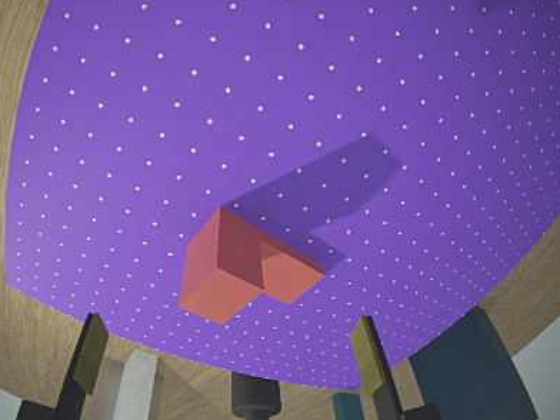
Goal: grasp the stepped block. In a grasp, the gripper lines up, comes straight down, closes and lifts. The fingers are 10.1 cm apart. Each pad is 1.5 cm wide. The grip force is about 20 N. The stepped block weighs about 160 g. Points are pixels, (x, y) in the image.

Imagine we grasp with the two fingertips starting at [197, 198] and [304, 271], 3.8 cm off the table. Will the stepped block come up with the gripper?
No.
